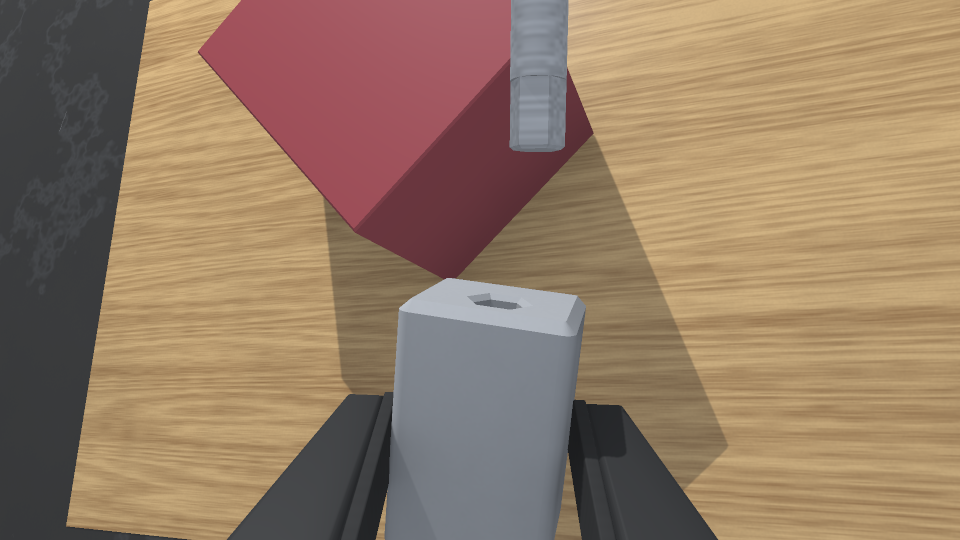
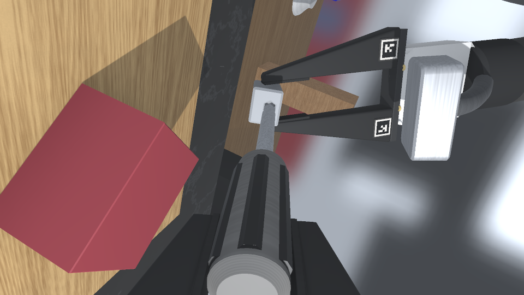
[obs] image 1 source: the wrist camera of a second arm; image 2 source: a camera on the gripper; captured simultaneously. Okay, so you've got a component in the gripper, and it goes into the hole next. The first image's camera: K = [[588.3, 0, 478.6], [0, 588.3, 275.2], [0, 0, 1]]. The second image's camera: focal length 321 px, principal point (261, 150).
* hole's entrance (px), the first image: (499, 300)
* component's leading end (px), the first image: (536, 150)
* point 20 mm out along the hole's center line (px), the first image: (512, 170)
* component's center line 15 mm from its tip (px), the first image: (538, 45)
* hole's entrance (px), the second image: (269, 107)
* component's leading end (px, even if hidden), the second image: (269, 109)
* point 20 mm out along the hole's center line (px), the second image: (270, 113)
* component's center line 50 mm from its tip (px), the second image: (265, 138)
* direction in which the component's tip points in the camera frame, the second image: [0.06, -0.41, 0.91]
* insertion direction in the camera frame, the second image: [0.00, -0.34, 0.94]
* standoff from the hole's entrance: 23.3 mm
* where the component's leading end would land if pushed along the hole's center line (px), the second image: (268, 102)
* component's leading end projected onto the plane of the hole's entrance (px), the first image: (521, 301)

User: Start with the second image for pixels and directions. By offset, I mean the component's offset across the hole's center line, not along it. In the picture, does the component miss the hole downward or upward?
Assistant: It misses upward in the picture.

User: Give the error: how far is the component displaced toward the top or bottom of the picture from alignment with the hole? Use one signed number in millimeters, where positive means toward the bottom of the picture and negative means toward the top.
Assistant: -3.3 mm

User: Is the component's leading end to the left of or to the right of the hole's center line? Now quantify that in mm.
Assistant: left, 0.9 mm

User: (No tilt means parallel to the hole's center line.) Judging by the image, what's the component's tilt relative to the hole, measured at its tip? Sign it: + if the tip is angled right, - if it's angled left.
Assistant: 4°

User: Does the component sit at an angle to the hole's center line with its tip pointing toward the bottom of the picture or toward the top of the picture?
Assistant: up

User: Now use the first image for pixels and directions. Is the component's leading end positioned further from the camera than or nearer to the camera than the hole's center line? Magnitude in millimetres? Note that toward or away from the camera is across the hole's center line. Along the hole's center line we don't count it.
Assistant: further, 0.9 mm

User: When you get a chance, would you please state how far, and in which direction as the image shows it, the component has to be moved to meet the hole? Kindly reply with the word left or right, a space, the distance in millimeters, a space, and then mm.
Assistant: left 3.4 mm

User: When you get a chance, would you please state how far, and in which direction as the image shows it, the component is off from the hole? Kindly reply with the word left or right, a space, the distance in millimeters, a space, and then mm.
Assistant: right 3.4 mm
